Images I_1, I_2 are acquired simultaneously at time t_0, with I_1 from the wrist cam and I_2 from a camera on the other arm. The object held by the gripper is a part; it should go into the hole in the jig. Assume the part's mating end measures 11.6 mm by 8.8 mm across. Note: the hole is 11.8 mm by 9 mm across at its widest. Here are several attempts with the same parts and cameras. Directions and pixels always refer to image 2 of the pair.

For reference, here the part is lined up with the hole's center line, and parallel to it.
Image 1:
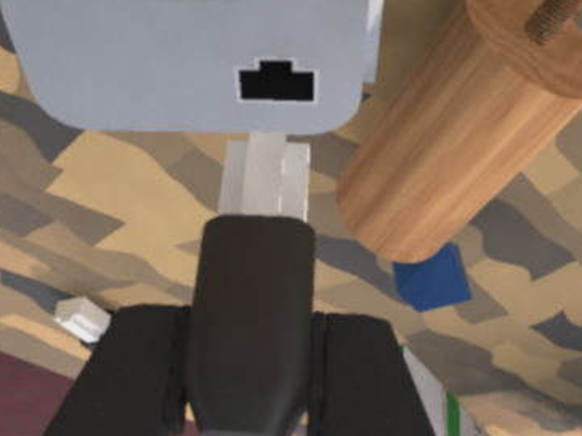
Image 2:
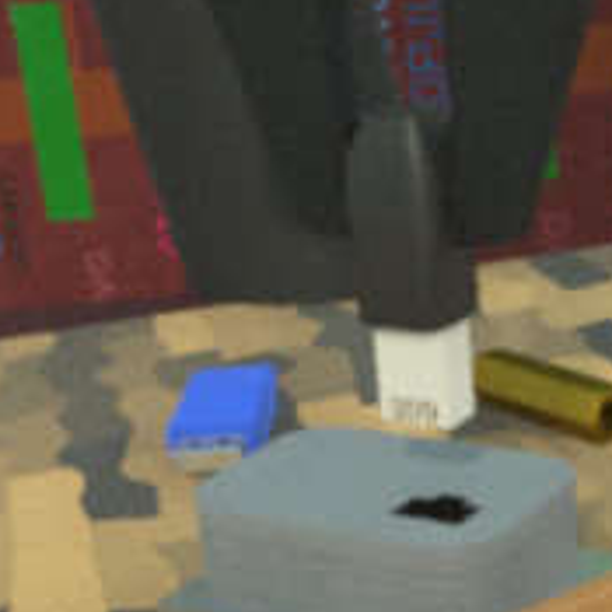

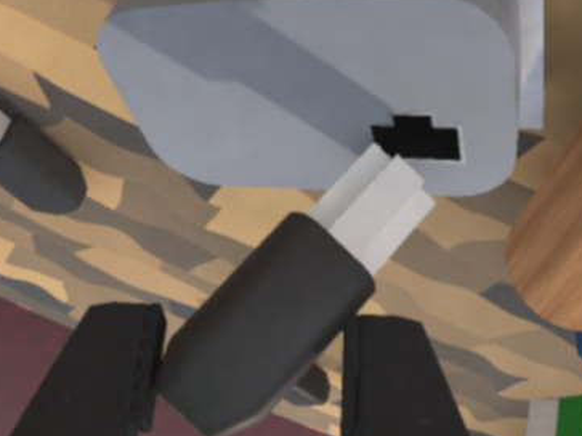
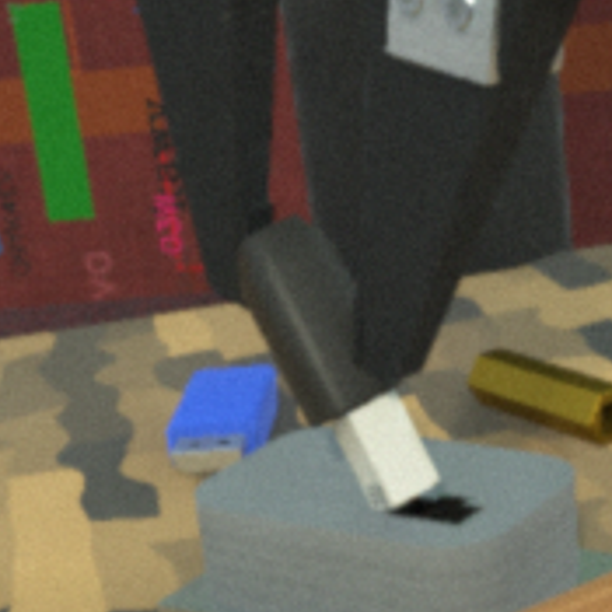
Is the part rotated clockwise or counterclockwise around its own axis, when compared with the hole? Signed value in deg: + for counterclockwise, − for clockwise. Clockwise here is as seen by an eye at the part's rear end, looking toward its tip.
-35
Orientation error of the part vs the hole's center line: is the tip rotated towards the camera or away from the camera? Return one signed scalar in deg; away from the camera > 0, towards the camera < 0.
-18
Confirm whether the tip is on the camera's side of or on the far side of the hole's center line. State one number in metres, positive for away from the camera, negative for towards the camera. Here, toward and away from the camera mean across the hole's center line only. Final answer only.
-0.002
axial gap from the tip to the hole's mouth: 0.003 m

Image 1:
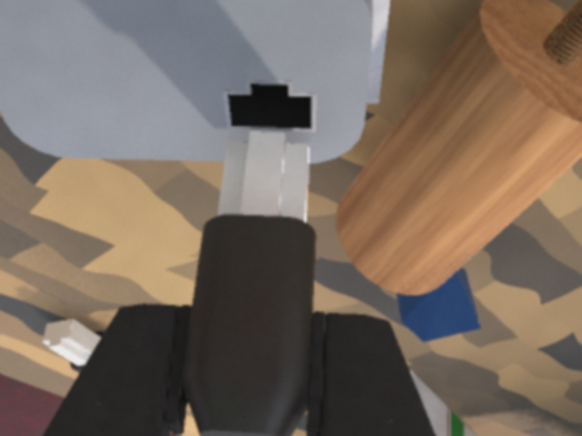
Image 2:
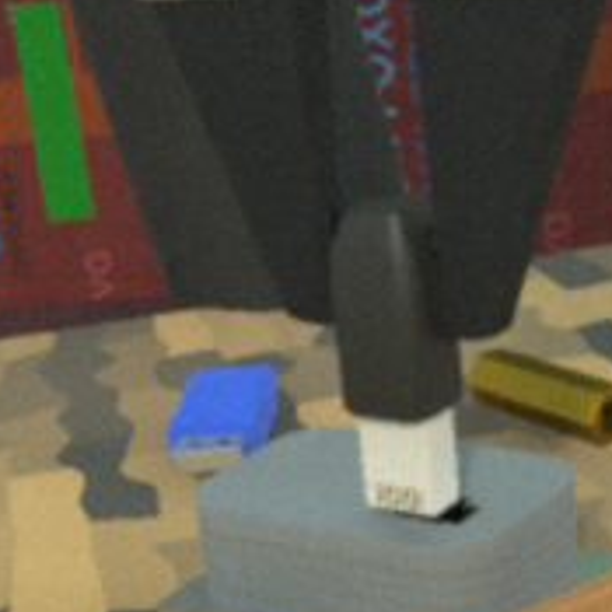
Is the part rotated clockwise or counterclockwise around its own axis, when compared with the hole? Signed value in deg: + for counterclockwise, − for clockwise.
0
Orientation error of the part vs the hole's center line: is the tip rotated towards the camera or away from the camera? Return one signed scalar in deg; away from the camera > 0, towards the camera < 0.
0
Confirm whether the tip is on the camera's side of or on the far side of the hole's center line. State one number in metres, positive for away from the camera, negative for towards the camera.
-0.005
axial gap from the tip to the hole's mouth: 0.003 m

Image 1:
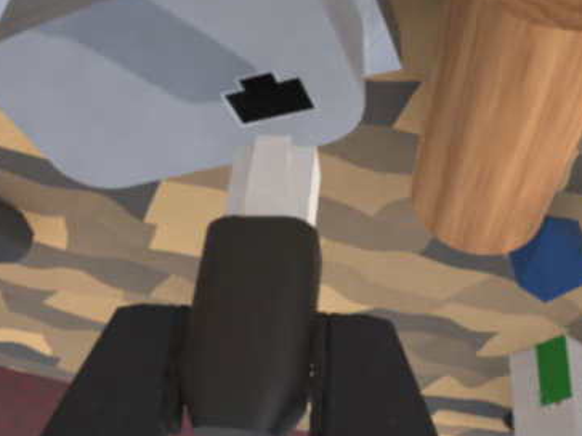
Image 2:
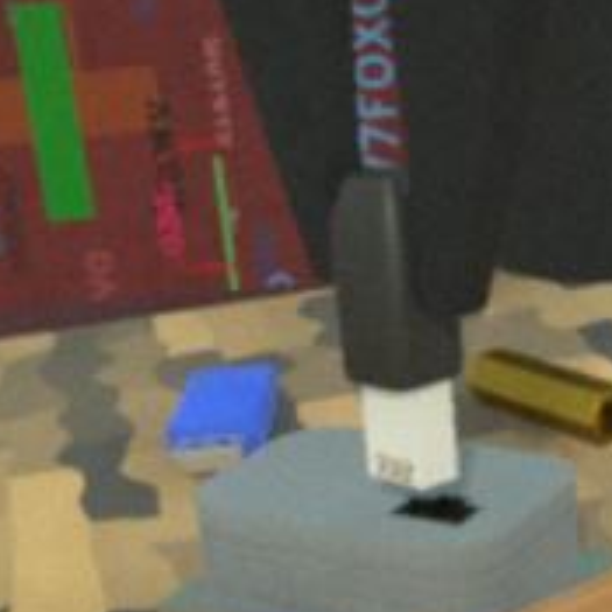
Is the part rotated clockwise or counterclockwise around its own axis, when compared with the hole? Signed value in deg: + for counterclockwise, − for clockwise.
-15
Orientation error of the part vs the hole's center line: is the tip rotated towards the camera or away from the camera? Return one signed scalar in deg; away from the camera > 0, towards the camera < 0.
-3
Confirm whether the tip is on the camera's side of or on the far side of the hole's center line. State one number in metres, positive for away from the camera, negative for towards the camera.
-0.004
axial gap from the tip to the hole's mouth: 0.007 m
